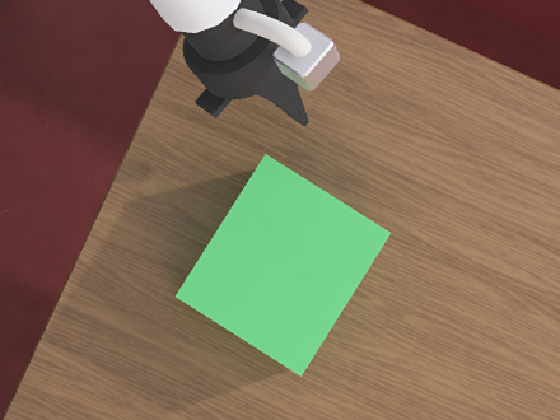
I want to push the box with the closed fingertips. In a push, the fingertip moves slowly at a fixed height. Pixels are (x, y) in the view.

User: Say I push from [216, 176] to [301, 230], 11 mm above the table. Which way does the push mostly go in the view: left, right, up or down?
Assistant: right

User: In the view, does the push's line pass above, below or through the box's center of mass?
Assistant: Above it

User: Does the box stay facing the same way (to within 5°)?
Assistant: No
